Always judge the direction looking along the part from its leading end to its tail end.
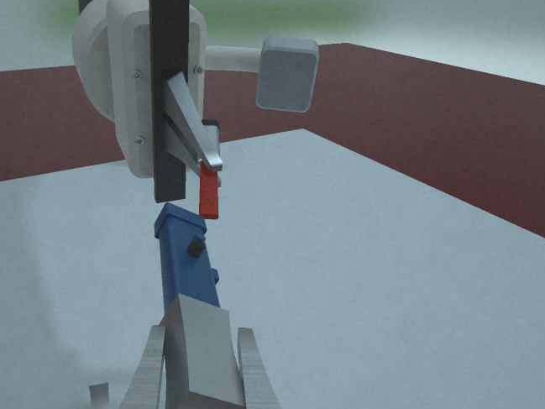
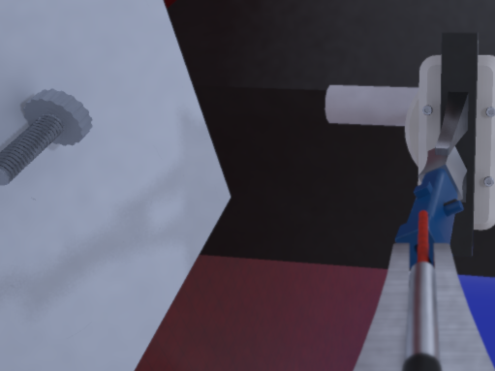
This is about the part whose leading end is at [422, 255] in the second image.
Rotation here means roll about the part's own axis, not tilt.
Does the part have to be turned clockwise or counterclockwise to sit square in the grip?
clockwise
